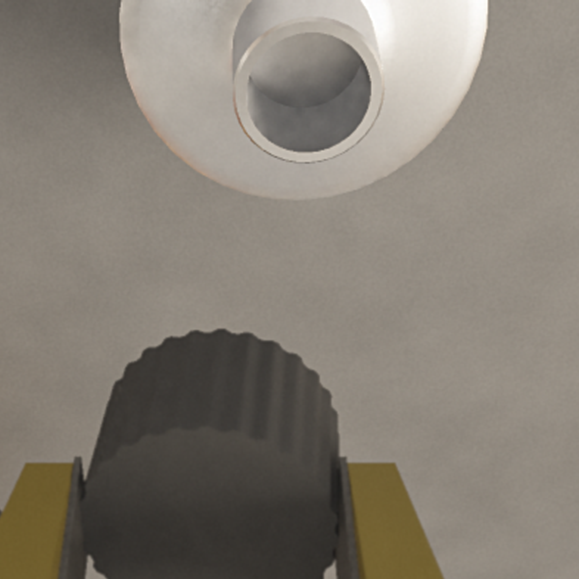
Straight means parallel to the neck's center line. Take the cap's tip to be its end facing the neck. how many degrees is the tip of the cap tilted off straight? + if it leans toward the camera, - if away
-7°
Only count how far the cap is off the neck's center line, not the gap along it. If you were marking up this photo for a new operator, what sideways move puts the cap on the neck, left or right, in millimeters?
Right, 14.3 mm
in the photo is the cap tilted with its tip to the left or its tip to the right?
right
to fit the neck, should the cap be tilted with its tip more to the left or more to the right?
left
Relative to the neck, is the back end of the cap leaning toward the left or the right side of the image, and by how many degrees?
Toward the left side, 4 degrees
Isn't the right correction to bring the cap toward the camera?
Yes
